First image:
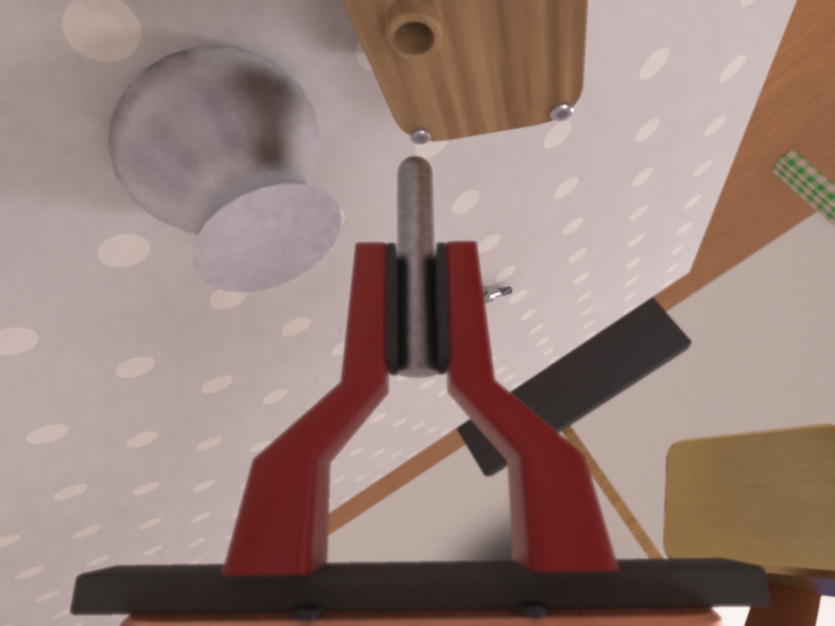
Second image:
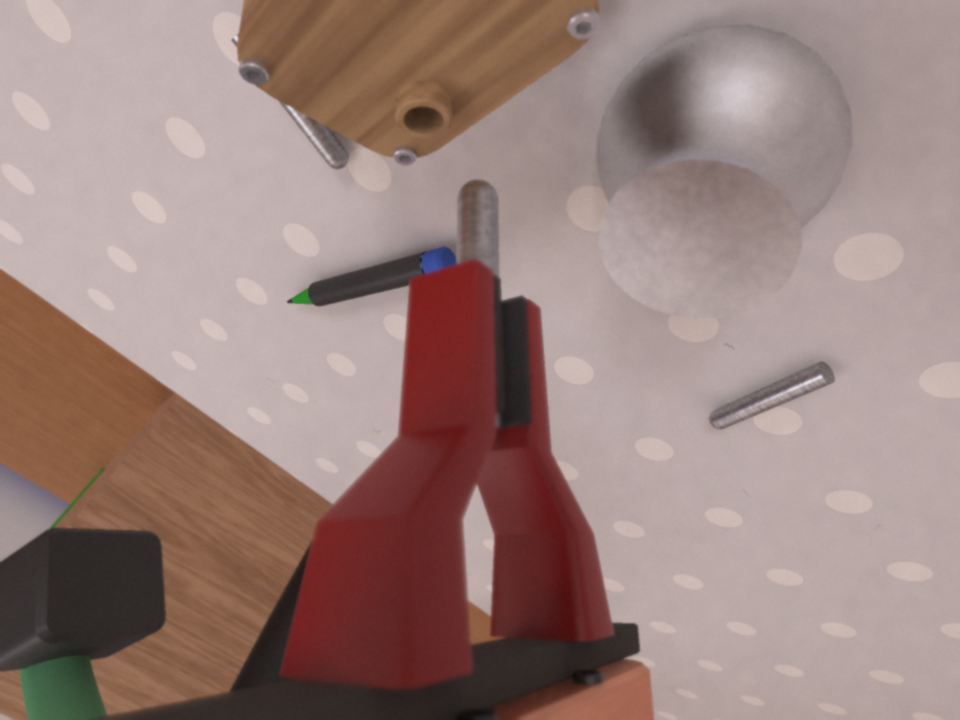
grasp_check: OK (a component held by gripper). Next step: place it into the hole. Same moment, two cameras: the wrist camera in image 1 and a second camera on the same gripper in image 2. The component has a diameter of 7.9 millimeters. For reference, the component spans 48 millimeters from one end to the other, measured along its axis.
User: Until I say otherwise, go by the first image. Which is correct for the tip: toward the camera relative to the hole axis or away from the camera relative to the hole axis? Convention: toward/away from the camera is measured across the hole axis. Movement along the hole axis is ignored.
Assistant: Away
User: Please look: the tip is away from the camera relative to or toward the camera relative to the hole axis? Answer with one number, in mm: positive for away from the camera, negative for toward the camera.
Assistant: +13
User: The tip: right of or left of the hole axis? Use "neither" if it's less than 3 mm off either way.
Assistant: neither
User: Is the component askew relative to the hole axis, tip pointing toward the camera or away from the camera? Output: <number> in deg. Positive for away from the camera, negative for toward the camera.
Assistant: 0
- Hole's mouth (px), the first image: [413, 38]
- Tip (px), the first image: [414, 159]
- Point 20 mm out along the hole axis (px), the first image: [414, 116]
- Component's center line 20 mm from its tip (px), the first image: [415, 240]
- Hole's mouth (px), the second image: [423, 120]
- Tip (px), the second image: [477, 183]
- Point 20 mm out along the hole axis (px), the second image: [421, 201]
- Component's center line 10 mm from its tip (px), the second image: [477, 228]
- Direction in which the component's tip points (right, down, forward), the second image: [0.00, -0.95, 0.33]
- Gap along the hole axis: 21 mm
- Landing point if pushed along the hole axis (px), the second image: [477, 97]
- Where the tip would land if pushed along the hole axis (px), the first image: [413, 85]
